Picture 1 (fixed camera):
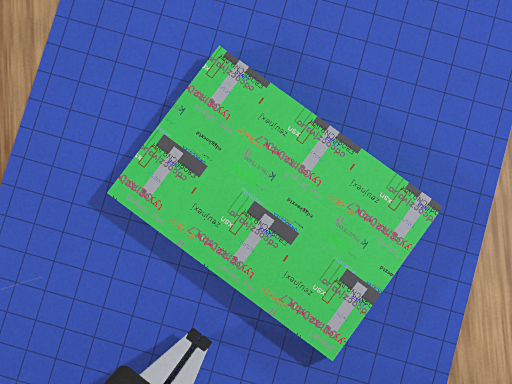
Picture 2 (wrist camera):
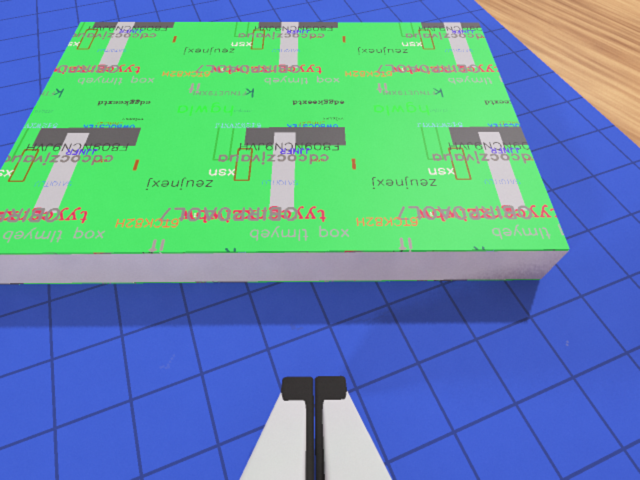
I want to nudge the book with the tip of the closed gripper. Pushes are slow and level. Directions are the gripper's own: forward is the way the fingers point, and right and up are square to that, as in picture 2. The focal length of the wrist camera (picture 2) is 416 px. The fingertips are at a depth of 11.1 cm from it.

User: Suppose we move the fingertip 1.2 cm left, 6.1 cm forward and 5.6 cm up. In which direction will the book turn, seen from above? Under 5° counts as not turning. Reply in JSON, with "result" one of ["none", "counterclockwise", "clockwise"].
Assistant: {"result": "none"}

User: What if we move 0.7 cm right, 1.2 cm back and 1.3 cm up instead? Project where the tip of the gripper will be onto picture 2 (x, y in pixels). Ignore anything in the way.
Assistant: (342, 384)
